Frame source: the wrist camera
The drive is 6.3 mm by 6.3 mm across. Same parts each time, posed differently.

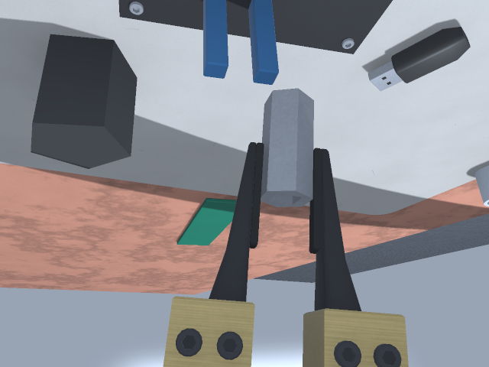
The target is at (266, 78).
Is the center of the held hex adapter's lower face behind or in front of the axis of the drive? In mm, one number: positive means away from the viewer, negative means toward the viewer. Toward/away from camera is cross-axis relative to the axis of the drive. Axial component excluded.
1

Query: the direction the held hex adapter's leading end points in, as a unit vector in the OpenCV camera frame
[0.07, -0.93, 0.36]

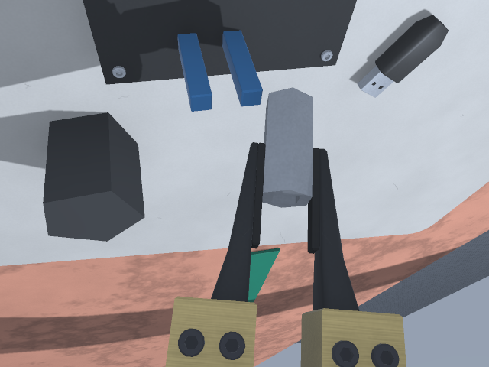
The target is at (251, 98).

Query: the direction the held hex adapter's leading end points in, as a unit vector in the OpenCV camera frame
[0.07, -0.93, 0.36]

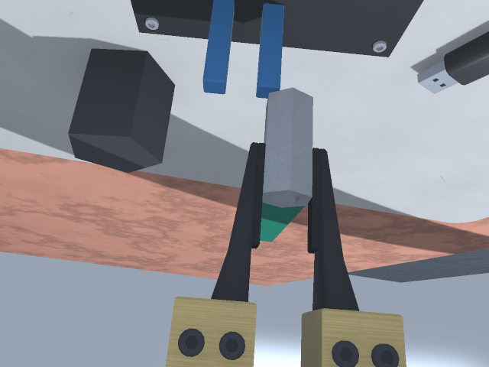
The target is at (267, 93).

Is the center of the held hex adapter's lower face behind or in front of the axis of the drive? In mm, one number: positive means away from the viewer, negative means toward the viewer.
4

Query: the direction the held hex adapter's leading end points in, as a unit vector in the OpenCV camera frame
[0.07, -0.93, 0.36]

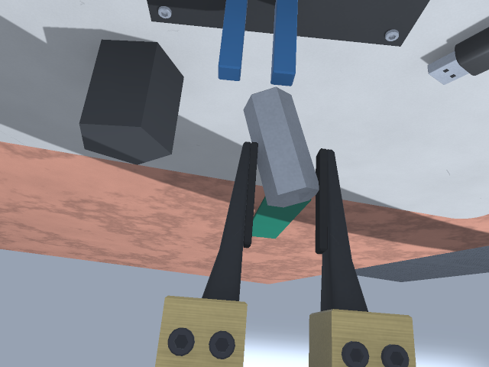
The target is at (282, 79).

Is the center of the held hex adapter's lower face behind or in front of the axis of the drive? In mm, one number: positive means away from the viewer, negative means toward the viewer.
4

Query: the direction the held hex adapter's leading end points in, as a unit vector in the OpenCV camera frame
[-0.22, -0.91, 0.35]

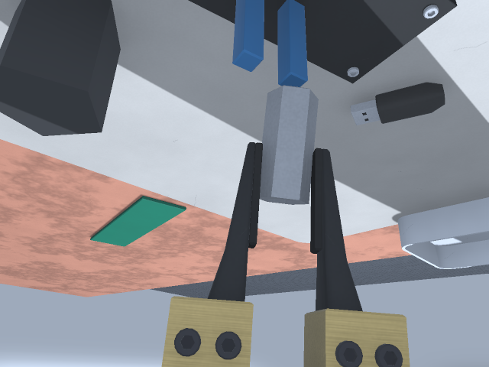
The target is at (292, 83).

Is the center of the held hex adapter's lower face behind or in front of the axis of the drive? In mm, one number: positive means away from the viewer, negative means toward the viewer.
0

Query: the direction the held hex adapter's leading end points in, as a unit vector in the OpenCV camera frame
[0.12, -0.98, 0.15]

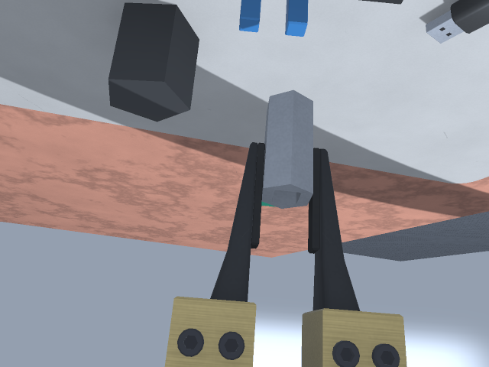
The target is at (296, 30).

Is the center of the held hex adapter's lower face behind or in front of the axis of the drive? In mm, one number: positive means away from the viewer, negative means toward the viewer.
-2

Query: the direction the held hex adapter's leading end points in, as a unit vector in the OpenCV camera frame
[0.08, -0.88, 0.47]
